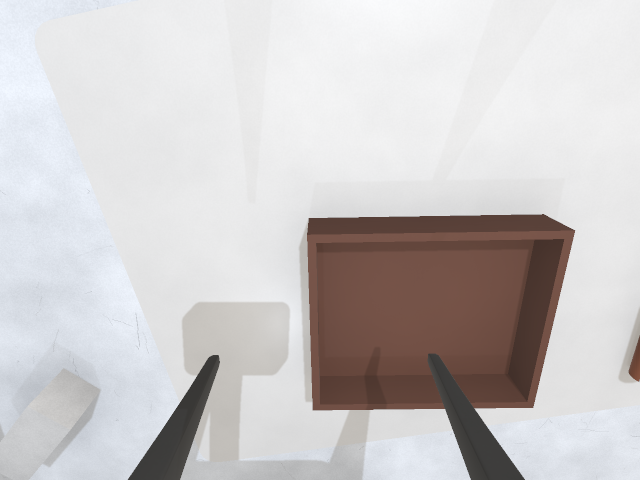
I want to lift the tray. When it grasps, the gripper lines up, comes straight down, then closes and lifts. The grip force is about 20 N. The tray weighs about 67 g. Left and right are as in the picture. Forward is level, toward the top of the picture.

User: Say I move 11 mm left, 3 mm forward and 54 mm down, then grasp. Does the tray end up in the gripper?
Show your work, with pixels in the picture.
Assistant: Open fingertips: (224, 286) and (379, 284)
Their height above the table: 11 mm
Way in: clear.
The fingers overlap it by 15 mm from their tips.
Width at the pads: 3 mm
Once gripped, the pads press on it head-on.
Weight: about 67 g
Center of mass: (422, 310), 60 mm horizontally from the middle of where it's gripped
The pads can hold that.
Answer: Yes.
